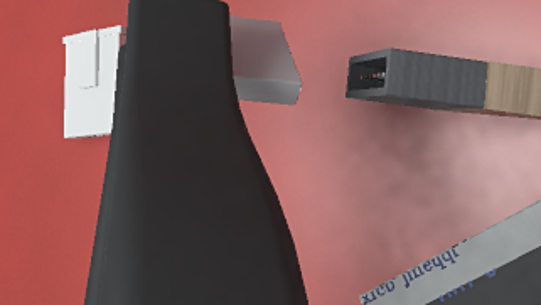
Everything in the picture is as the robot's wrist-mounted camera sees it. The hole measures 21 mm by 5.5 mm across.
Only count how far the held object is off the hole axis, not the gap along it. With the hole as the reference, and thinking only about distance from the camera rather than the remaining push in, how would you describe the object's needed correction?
Further from the camera

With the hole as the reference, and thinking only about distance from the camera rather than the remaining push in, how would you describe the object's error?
Closer to the camera than the target

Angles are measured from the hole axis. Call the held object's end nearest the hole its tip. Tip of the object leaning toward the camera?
No

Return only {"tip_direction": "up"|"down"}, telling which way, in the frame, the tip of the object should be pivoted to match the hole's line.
{"tip_direction": "down"}
